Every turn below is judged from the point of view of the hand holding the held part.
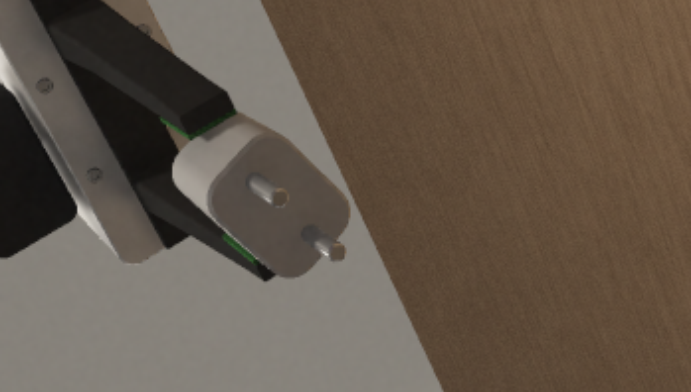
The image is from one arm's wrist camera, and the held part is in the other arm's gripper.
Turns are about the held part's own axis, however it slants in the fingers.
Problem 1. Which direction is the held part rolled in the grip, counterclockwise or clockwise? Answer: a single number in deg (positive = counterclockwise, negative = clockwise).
-18
